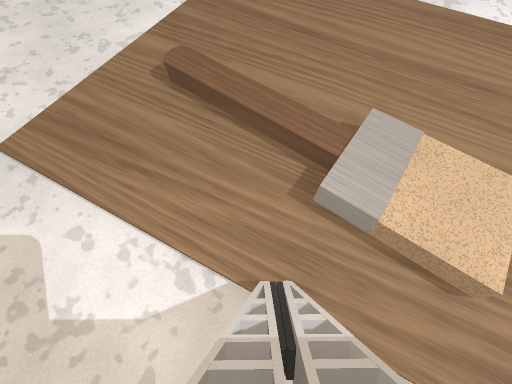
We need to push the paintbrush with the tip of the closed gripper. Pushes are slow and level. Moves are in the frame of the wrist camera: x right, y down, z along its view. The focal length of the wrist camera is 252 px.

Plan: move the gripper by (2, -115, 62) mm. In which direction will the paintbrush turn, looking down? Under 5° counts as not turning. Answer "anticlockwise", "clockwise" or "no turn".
clockwise
